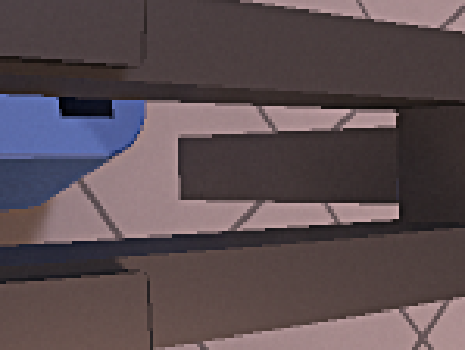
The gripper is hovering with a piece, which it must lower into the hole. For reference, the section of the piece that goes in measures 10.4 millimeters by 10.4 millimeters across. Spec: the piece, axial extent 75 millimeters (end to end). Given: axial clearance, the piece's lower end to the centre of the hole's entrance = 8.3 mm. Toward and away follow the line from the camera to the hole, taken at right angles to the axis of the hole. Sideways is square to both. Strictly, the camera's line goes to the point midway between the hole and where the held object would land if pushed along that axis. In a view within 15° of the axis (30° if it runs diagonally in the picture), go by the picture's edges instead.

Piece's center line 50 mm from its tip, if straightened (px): [403, 60]
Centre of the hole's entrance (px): [83, 86]
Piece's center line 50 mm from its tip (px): [418, 165]
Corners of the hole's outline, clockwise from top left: [52, 54], [105, 58], [114, 118], [60, 116]
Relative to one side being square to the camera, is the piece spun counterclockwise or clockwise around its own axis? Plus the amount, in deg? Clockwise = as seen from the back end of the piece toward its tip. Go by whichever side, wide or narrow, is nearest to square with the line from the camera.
0 degrees
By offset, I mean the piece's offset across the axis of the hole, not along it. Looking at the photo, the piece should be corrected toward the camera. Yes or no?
Yes
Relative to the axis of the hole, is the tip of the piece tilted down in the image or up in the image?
Up
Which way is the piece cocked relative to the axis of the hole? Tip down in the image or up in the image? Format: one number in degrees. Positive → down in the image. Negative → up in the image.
-15
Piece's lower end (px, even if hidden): [200, 168]
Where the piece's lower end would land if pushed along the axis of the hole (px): [174, 182]
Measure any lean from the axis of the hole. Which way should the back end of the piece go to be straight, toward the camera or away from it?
Away from the camera, by 8°.
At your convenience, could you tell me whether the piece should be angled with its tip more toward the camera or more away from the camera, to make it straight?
Toward
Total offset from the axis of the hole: 23.3 mm
